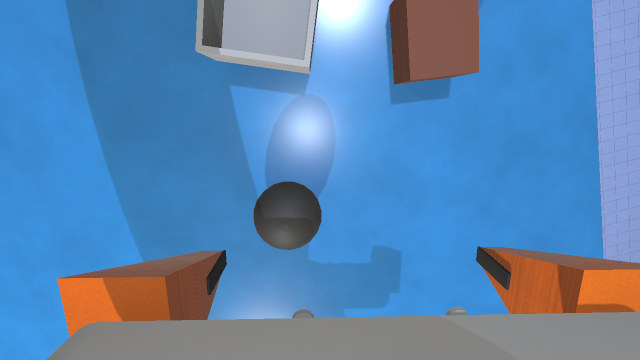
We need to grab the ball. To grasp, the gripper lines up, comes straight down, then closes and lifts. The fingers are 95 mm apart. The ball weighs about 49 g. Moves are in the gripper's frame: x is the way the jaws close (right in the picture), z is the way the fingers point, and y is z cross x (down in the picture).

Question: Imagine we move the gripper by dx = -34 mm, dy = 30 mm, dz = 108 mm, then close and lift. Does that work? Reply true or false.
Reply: false
